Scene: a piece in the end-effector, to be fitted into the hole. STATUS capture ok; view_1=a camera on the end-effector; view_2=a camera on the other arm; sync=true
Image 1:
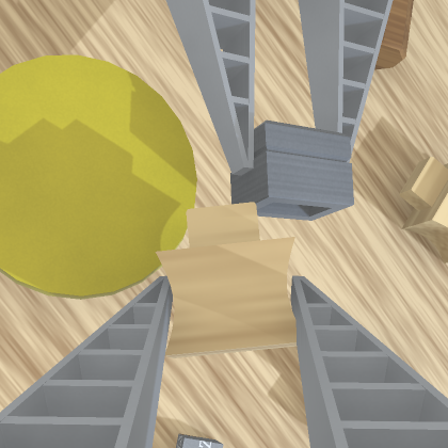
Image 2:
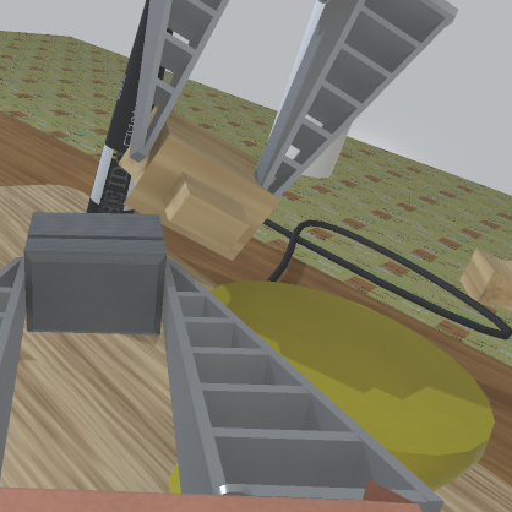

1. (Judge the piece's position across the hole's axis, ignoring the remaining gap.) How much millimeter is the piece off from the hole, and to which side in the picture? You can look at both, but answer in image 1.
21 mm to the left

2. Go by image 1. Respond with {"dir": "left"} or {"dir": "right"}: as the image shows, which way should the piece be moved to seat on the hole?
{"dir": "right"}

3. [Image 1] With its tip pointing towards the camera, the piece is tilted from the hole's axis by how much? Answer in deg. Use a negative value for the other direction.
-2

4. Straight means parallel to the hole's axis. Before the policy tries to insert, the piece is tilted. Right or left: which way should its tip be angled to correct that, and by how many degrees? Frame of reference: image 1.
Right, 4 degrees

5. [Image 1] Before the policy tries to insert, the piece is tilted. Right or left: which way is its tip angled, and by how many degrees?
Left, 4 degrees

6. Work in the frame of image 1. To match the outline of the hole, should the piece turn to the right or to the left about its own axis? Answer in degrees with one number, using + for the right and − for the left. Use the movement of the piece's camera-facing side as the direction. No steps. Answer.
29

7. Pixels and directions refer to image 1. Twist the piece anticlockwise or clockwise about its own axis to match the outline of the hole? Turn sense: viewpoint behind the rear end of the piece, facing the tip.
clockwise

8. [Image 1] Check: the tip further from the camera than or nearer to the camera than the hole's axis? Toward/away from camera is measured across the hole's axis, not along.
nearer

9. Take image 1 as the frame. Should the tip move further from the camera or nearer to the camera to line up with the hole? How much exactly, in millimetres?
further, 22 mm
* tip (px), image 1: (221, 210)
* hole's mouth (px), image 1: (292, 209)
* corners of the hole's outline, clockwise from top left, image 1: (252, 211), (273, 202), (332, 208), (309, 216)
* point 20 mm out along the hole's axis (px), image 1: (295, 271)
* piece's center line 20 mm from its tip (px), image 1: (228, 278)
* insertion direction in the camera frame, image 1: [-0.04, -1.00, 0.08]
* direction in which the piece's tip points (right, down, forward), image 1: [-0.10, -0.99, 0.12]
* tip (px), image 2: (209, 223)
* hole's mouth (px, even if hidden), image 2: (95, 251)
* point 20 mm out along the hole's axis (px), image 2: (95, 219)
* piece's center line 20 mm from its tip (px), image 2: (198, 190)
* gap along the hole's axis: 4 mm
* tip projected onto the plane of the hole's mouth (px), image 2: (212, 230)
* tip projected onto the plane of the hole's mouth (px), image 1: (220, 196)
